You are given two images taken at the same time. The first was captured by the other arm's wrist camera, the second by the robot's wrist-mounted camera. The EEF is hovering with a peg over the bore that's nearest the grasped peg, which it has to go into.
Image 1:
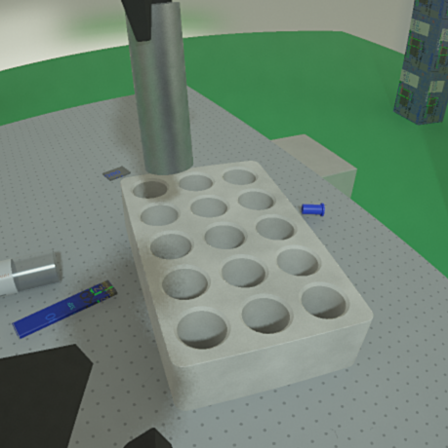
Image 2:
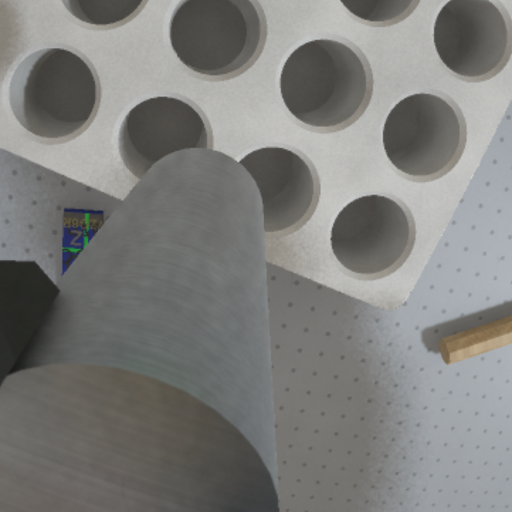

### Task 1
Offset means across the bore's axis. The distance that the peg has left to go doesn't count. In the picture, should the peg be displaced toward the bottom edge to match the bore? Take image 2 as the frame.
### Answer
No

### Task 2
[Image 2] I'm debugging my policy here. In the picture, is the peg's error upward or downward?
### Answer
Downward

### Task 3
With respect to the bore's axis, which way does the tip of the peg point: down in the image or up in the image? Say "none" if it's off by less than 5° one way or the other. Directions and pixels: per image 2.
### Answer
none

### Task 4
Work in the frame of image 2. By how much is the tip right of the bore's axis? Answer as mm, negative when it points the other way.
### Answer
+9.3

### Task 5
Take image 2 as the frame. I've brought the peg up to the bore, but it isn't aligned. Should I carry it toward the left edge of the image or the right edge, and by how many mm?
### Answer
The left edge, 9.3 mm
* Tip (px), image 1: (169,165)
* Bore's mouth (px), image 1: (170,244)
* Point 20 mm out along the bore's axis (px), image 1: (169,221)
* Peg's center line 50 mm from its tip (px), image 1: (160,86)
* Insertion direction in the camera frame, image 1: [-0.02, 0.72, 0.69]
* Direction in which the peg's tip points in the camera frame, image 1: [0.06, 0.78, 0.62]
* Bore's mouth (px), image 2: (162,142)
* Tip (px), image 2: (197,212)
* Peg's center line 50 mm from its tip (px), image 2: (169,299)
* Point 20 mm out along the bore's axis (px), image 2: (161,152)
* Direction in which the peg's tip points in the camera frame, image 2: [-0.03, -0.29, 0.96]
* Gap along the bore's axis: 70.1 mm
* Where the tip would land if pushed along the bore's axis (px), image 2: (190,157)
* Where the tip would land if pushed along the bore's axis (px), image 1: (173,253)
